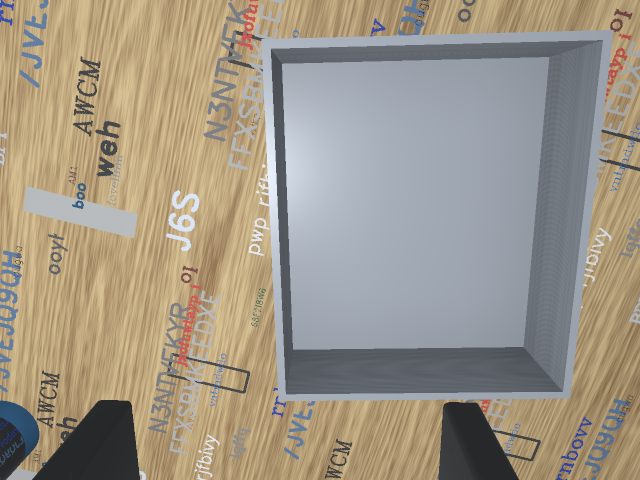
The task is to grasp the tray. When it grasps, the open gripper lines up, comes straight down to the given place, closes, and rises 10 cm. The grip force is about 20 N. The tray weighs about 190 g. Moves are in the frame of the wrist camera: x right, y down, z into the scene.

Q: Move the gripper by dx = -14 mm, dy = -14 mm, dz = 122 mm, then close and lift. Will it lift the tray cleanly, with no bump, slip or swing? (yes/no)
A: no
